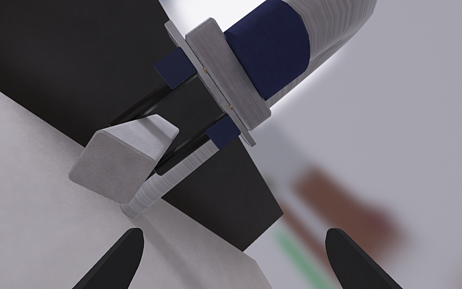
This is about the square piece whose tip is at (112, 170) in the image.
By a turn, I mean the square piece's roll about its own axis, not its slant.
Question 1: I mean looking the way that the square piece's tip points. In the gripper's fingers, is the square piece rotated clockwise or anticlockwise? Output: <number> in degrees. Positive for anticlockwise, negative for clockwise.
-17
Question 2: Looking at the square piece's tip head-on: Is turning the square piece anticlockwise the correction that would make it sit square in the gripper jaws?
No
